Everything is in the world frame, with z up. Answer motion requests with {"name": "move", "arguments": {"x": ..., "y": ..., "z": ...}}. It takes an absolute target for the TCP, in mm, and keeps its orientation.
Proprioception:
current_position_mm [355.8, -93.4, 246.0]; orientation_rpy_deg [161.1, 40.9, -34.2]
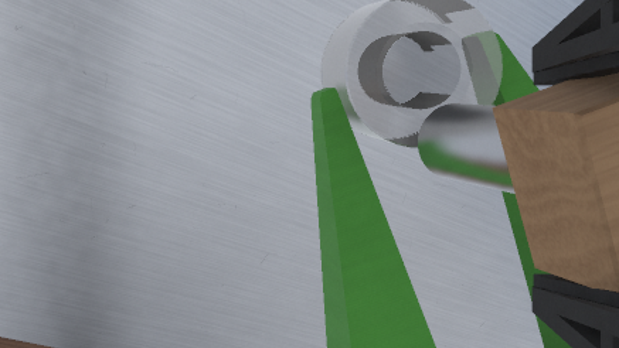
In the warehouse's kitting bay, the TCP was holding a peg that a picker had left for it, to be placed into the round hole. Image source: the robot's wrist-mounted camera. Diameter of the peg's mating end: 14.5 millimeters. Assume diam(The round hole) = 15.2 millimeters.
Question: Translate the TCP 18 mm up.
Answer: {"name": "move", "arguments": {"x": 355.8, "y": -93.4, "z": 264.0}}
